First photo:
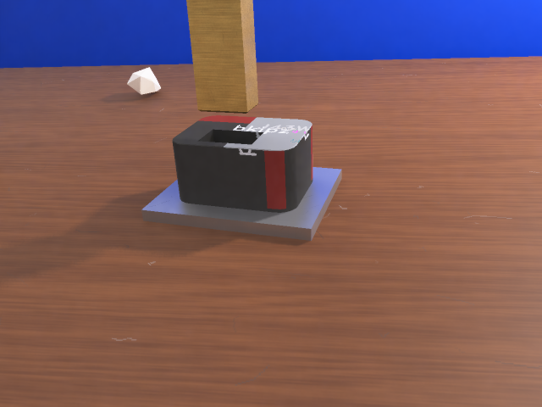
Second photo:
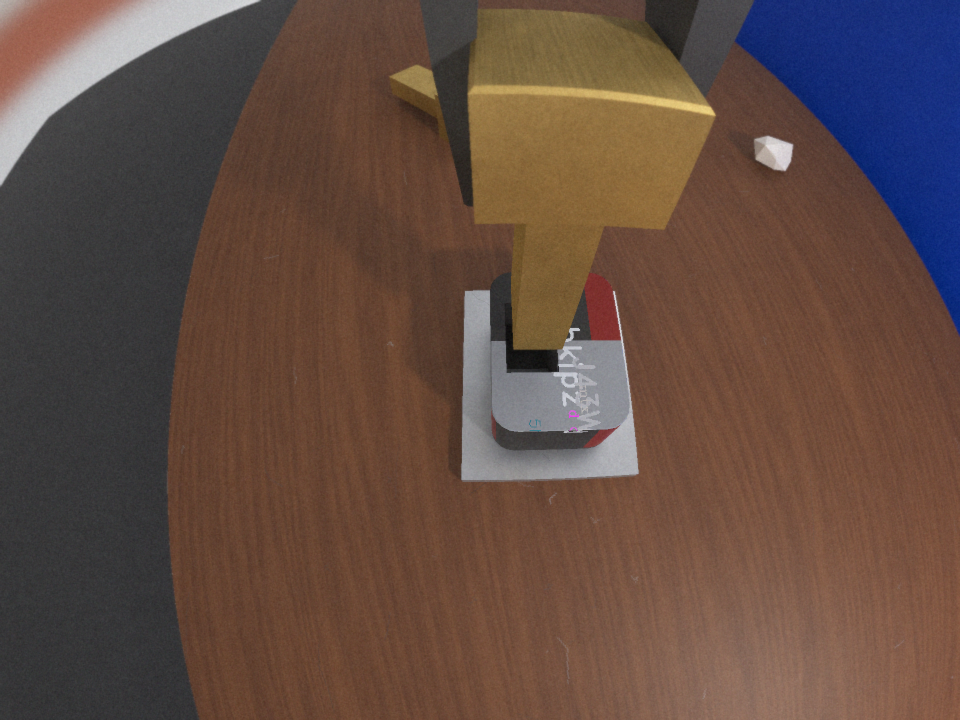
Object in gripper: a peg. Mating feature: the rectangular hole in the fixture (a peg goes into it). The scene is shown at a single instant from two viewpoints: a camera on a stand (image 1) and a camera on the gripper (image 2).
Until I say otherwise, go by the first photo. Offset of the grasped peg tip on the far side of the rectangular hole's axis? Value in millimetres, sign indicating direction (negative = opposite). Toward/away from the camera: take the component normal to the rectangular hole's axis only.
0.6

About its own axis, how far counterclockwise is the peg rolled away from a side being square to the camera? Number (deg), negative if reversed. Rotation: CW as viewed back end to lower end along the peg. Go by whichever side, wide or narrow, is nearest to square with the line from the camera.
-23

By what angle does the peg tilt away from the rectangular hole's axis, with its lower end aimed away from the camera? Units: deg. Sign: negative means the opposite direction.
0
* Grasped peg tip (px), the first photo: (228, 108)
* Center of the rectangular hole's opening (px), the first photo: (231, 136)
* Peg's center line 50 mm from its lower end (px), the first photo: (221, 16)
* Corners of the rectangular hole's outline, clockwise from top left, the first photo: (197, 141), (212, 129), (263, 132), (251, 144)
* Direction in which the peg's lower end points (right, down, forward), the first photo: [0.04, 0.90, 0.43]
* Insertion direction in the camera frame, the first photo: [0.05, 0.90, 0.44]
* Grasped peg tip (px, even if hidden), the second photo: (535, 316)
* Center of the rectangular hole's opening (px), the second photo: (531, 336)
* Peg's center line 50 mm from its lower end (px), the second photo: (550, 231)
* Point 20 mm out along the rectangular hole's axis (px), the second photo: (535, 312)
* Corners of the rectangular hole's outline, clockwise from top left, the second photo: (504, 303), (553, 303), (559, 372), (506, 372)
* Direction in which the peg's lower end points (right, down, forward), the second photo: [0.02, 0.40, 0.92]
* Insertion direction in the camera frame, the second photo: [0.03, 0.40, 0.92]
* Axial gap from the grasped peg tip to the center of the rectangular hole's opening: 16.6 mm
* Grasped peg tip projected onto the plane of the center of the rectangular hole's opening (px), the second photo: (532, 335)
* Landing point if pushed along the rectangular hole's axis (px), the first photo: (230, 136)

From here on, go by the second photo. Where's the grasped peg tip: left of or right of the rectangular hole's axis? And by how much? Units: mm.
Right, 0.4 mm
